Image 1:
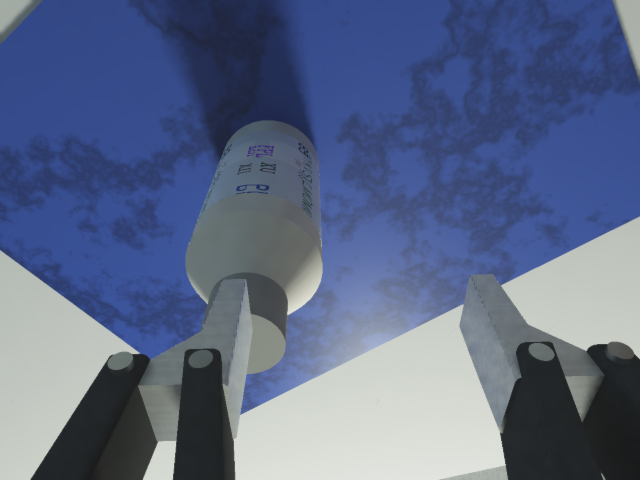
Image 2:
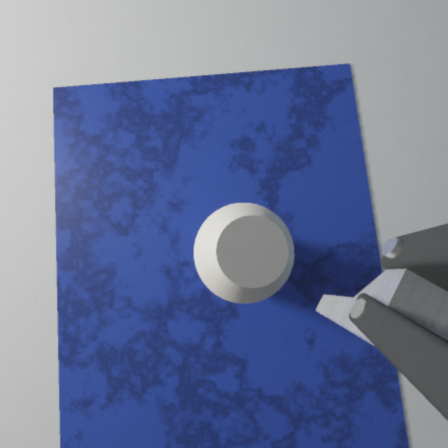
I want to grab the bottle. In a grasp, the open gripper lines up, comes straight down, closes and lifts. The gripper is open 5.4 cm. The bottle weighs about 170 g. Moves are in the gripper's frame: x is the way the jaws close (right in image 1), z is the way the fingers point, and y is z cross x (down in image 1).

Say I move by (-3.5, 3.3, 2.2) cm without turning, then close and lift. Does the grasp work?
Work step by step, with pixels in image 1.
Open fingertips: (160, 337) and (324, 334)
Their height above the table: 13.0 cm
Way in: clear.
The fingers overlap it by 0.4 cm from their tips.
Width at the pads: 2.7 cm
Once gripped, the pads press on it head-on.
Weight: about 170 g
Center of mass: (262, 219), 0.0 cm horizontally from the middle of where it's gripped
The pads can hold that.
Answer: Yes.
